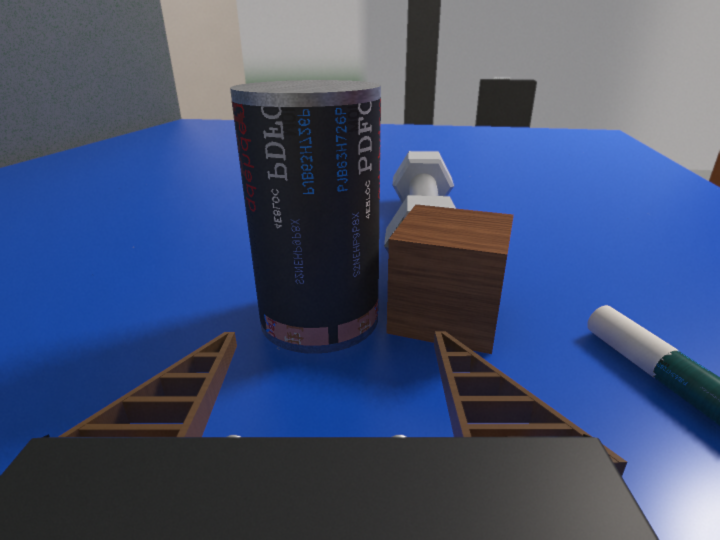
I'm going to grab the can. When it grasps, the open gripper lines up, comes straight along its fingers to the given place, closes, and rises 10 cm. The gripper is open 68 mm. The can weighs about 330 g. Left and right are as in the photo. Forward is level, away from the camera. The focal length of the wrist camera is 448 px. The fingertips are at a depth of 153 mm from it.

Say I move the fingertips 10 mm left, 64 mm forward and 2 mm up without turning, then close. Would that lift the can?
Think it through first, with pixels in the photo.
Open fingertips: [248, 255] and [393, 254]
Their height above the table: 50 mm
Way in: clear.
The fingers overlap it by 9 mm from their tips.
They meet a corner or a slope.
That's too steep for friction to hold.
Answer: No.
